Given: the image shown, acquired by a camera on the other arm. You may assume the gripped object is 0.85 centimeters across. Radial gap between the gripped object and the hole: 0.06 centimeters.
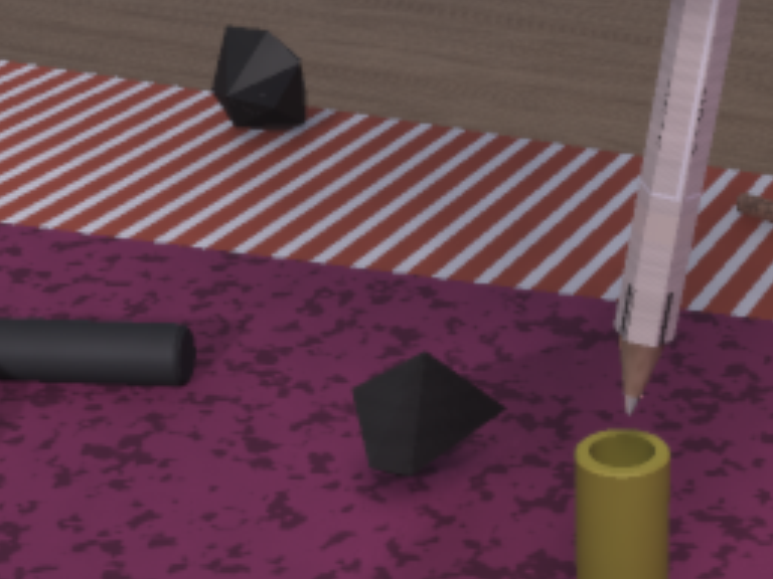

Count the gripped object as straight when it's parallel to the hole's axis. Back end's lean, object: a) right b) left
a
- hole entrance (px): (622, 450)
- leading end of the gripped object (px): (629, 412)
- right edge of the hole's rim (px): (655, 450)
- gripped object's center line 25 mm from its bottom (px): (658, 255)
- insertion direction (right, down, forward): [-0.02, 0.89, 0.46]
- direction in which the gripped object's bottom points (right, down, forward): [-0.18, 0.87, 0.46]
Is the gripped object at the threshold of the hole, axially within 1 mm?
no
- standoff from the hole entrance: 6.6 mm
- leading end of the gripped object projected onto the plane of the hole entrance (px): (629, 453)
